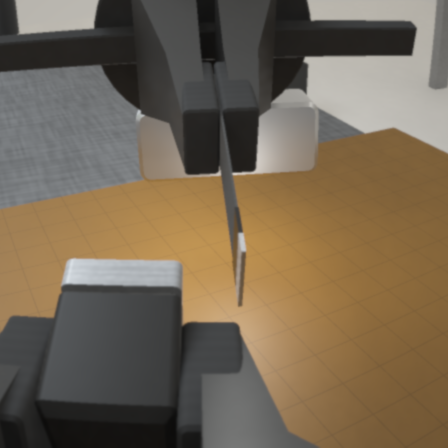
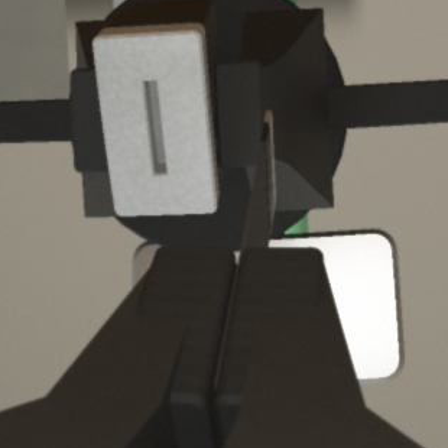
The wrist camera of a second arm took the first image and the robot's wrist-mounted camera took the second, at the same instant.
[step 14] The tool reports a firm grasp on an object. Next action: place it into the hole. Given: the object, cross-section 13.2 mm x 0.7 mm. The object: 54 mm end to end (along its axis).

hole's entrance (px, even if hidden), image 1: (130, 324)
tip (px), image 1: (241, 280)
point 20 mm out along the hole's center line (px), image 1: (140, 235)
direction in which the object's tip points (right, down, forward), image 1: [0.02, 0.60, -0.80]
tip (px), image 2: (271, 155)
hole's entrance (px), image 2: (155, 128)
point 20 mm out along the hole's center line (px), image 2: (131, 186)
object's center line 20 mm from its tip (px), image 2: (259, 230)
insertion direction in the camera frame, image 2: [-0.04, -0.25, 0.97]
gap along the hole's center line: 7.6 mm
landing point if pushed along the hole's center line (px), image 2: (272, 135)
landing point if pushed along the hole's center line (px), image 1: (244, 317)
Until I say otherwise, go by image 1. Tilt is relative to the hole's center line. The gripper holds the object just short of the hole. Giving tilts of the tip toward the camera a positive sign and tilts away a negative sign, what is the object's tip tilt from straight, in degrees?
-2°
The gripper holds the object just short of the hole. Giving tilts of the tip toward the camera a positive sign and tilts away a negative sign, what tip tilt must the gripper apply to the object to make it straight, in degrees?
+2°
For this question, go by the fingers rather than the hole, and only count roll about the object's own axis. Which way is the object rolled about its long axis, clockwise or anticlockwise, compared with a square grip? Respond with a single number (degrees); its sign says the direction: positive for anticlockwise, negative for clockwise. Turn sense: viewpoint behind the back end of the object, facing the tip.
0
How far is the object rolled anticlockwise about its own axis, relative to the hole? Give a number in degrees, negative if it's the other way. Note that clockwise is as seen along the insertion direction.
-1
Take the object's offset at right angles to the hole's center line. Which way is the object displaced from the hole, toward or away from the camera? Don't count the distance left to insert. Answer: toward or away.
toward
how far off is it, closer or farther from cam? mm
closer, 2.1 mm
